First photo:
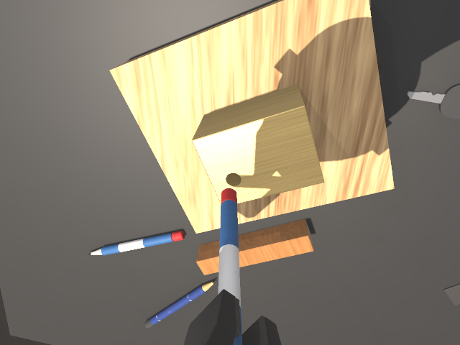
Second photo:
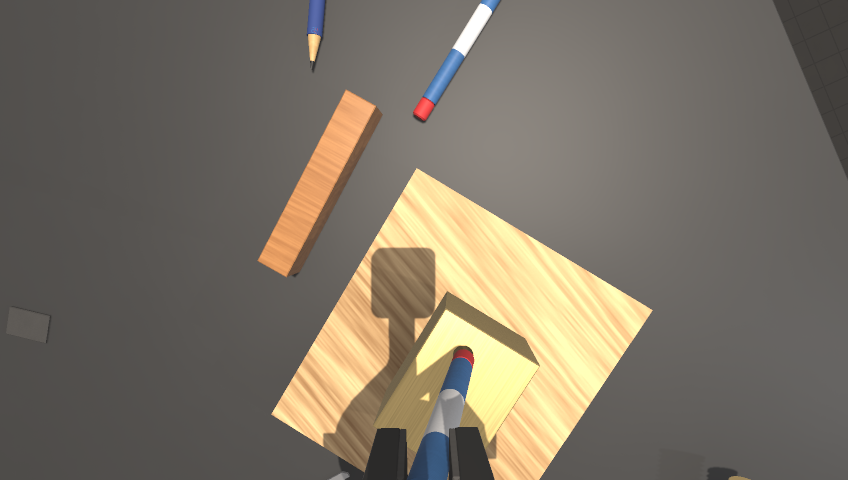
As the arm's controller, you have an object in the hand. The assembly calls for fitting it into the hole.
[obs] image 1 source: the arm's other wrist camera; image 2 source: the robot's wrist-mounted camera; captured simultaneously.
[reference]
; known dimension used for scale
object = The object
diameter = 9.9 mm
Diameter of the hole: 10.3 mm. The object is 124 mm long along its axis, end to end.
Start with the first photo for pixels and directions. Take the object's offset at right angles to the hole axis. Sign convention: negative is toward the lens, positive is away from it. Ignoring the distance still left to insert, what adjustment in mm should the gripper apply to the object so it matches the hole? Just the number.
-2.4

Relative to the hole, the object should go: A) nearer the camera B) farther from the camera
A

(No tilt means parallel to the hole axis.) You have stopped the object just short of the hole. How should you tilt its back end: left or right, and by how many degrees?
Left, 6°

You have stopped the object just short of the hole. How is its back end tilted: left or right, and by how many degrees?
Right, 6°

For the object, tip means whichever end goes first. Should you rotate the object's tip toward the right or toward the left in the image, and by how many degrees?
Toward the right, 6°

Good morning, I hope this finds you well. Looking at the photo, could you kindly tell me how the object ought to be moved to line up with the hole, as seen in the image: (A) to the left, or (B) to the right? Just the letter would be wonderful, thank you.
B

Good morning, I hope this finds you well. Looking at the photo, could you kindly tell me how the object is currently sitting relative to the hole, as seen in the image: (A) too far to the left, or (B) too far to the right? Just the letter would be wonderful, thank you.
A

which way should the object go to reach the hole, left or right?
right

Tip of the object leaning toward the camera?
Yes

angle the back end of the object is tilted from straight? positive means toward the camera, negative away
-3°
